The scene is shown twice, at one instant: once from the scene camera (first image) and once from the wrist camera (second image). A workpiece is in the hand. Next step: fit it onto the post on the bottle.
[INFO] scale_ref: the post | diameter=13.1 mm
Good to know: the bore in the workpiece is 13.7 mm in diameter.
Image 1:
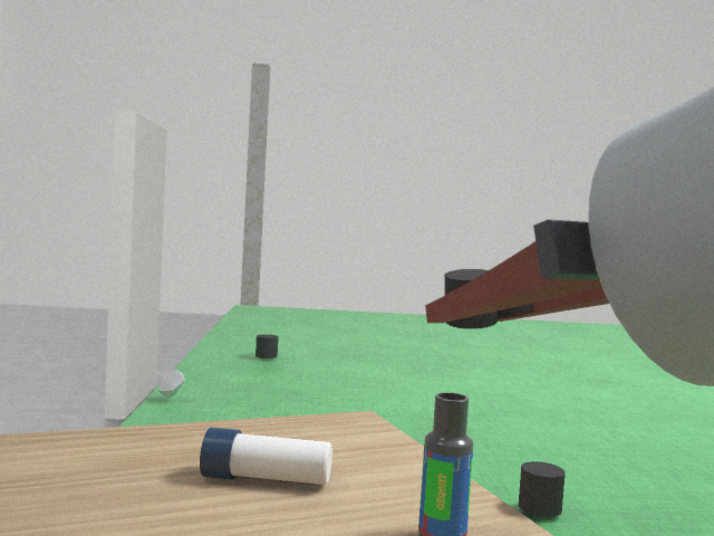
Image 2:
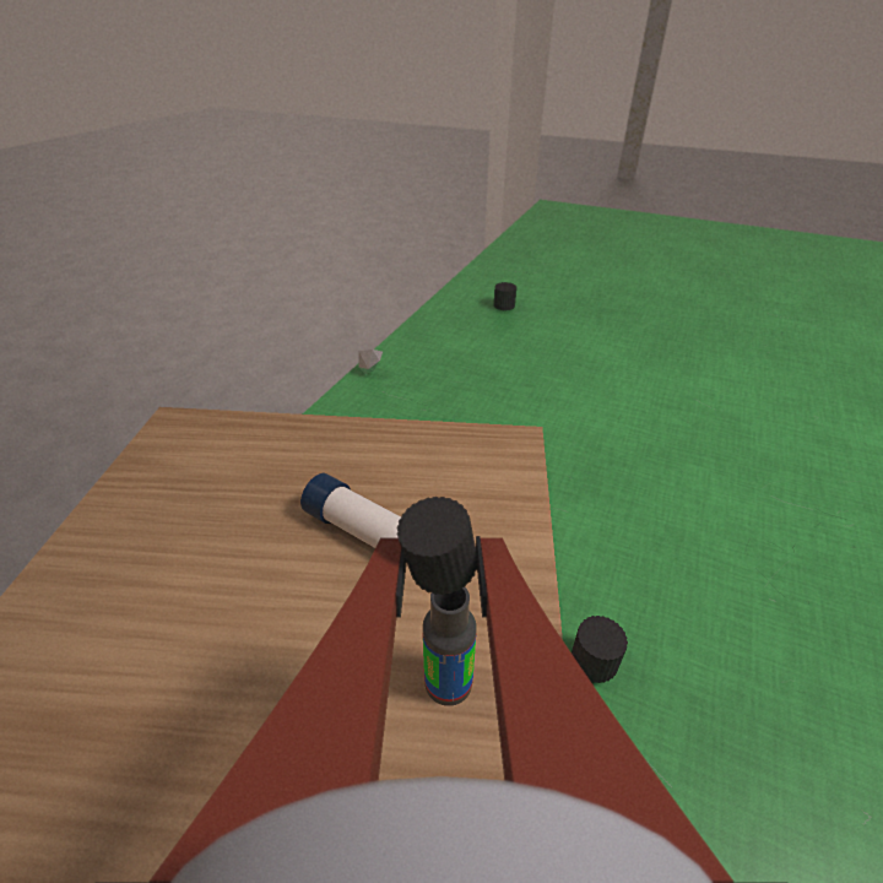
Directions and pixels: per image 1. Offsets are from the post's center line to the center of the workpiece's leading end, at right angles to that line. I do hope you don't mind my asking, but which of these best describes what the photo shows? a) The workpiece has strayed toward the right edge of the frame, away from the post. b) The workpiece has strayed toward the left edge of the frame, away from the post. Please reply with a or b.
a
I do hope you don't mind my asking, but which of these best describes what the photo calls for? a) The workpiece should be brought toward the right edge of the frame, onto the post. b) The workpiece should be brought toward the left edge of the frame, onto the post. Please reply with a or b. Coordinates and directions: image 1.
b
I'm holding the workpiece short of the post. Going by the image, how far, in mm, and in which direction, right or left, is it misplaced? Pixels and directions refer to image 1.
5.1 mm, right
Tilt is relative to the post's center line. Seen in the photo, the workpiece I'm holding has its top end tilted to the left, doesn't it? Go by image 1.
Yes
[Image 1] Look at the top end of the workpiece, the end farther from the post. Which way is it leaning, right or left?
Left
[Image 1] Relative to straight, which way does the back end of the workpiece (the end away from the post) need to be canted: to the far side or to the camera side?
Far side
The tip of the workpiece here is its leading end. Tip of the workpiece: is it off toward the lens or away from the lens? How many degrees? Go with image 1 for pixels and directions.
Away from the lens, 9°
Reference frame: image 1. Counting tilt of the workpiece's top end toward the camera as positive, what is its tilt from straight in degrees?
9°
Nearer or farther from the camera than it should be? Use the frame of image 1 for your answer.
nearer
